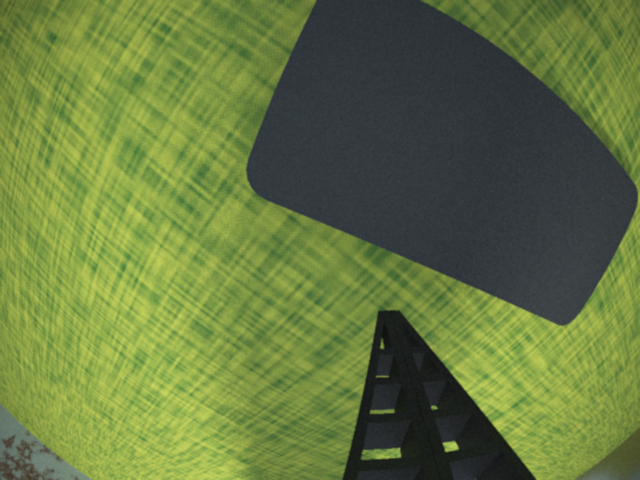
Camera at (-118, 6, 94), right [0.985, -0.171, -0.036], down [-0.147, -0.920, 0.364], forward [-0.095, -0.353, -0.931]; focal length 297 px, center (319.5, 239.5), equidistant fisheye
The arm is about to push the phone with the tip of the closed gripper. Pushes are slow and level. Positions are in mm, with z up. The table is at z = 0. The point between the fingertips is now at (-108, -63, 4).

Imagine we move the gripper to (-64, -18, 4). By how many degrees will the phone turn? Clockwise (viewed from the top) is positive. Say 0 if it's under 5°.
0

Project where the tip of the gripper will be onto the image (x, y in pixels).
(499, 184)

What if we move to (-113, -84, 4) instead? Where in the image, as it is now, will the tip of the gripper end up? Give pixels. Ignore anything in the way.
(376, 358)

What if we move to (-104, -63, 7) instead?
(398, 320)
